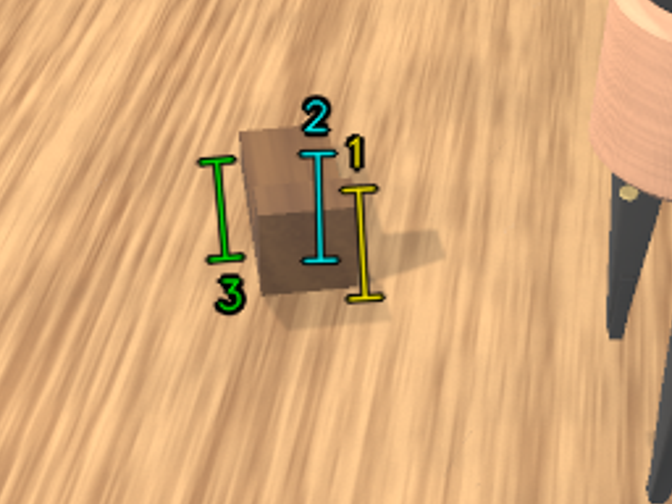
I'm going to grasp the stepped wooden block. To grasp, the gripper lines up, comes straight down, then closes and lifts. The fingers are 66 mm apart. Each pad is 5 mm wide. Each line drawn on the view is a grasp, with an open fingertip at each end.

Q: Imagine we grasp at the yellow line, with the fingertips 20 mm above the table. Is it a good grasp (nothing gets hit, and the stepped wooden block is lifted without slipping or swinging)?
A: No
